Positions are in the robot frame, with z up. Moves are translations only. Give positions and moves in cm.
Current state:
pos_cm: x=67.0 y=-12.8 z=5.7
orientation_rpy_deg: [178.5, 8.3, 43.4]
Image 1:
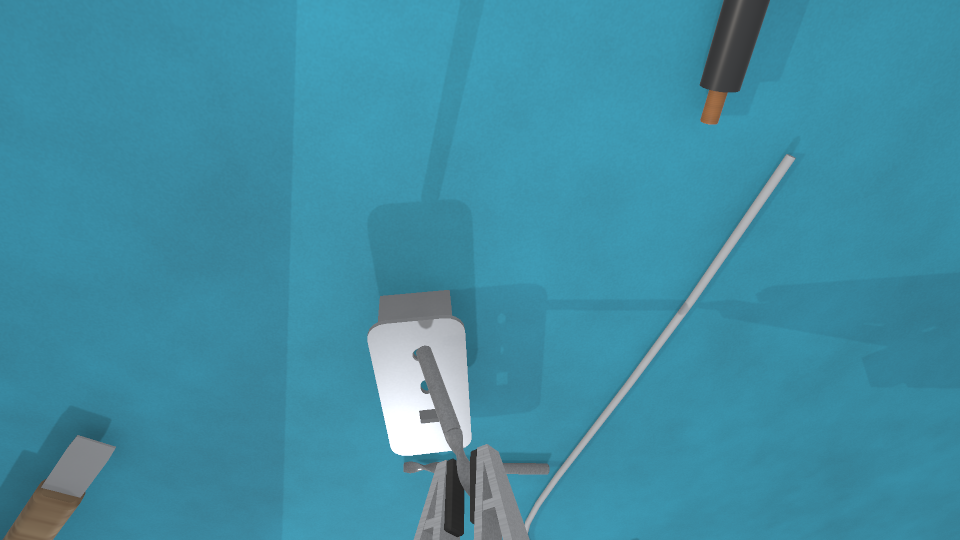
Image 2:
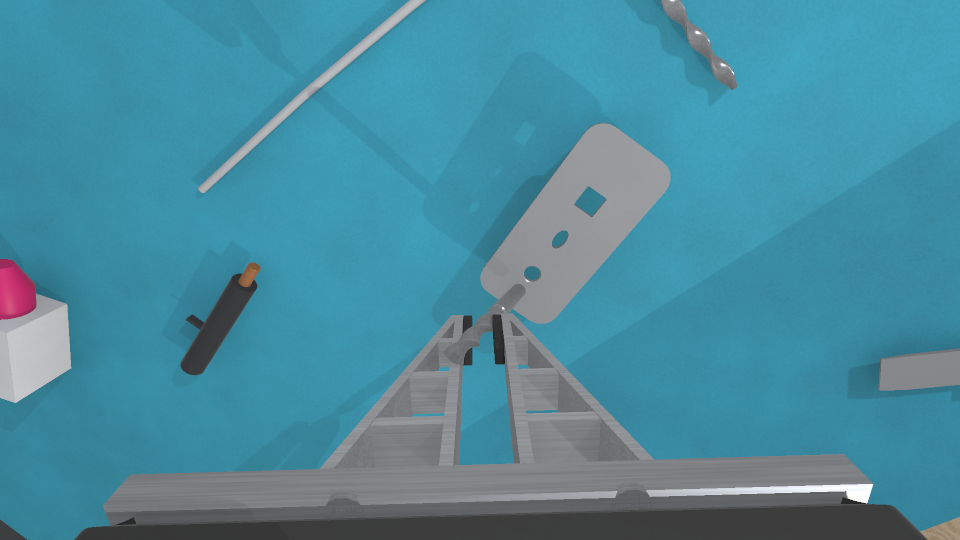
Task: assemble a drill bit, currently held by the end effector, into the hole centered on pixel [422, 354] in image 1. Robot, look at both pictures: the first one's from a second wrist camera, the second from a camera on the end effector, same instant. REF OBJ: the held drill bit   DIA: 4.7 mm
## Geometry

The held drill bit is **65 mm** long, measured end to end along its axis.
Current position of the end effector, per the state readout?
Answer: x=67.0 y=-12.8 z=5.7
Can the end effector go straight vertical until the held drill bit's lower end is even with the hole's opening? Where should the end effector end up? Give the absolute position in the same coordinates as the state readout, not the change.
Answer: x=67.0 y=-12.8 z=5.3
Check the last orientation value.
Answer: [178.5, 8.3, 43.4]
